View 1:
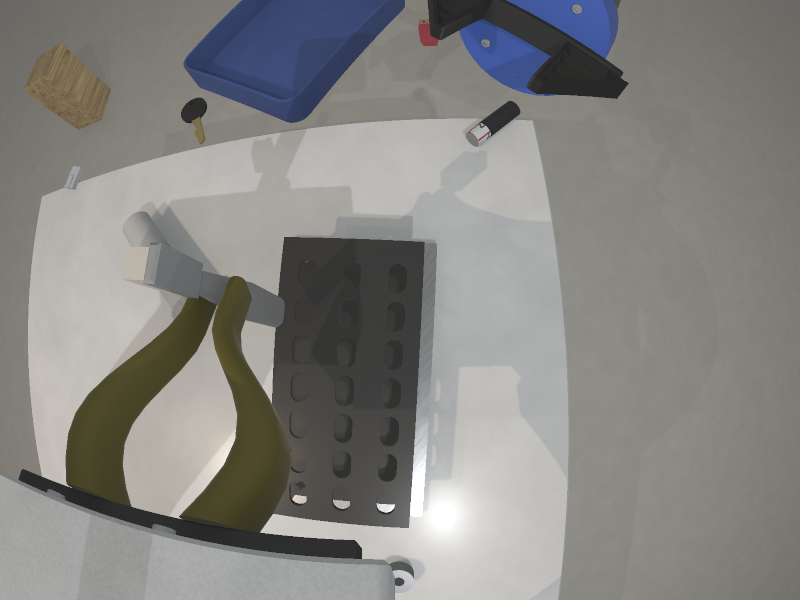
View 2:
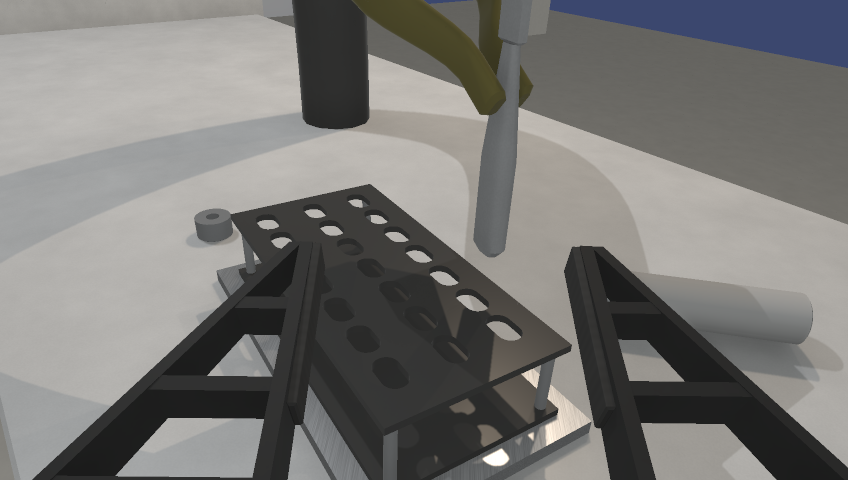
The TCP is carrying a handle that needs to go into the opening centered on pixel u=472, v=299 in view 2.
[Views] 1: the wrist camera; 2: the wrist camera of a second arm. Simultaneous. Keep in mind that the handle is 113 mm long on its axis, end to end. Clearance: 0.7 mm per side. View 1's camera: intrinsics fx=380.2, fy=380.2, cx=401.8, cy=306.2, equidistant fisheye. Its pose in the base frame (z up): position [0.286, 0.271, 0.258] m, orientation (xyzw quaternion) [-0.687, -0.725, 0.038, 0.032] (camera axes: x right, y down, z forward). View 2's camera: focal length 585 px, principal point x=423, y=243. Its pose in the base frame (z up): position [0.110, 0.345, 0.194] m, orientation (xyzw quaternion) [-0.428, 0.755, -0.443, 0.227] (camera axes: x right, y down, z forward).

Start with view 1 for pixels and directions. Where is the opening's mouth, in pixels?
x=303, y=311
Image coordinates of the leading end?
x=277, y=312
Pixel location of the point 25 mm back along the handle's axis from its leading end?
x=261, y=306
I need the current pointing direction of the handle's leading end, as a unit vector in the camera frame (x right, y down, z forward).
[-0.01, 0.13, 0.99]
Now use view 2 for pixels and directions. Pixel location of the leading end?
x=488, y=251
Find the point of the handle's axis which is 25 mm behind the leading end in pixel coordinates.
x=494, y=199
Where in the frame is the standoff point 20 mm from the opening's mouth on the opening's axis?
x=475, y=260
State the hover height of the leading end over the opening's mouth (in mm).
20.2
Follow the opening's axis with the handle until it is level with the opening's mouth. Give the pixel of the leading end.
x=483, y=290
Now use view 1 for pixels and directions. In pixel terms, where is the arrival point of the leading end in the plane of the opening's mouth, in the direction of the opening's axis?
x=289, y=315
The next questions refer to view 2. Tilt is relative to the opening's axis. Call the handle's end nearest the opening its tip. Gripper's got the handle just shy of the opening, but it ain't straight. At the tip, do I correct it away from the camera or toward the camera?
Toward
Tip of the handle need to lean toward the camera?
Yes
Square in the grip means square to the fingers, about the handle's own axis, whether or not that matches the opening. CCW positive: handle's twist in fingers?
-4°
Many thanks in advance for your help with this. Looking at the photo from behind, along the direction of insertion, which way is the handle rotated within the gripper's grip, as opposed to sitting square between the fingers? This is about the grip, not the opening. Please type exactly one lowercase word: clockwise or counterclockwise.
clockwise
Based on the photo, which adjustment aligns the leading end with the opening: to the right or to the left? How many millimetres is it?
4.7 mm left
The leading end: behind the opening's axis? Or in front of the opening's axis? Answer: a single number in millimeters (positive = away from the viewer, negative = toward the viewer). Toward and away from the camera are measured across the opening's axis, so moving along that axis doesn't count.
8.0
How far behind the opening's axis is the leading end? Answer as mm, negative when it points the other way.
8.0
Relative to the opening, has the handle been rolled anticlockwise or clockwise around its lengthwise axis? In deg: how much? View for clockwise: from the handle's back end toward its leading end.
1 degree clockwise
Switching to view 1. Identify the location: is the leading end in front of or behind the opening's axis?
behind
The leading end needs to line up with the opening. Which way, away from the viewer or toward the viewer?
toward
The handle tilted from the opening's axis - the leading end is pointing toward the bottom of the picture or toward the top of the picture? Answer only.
down
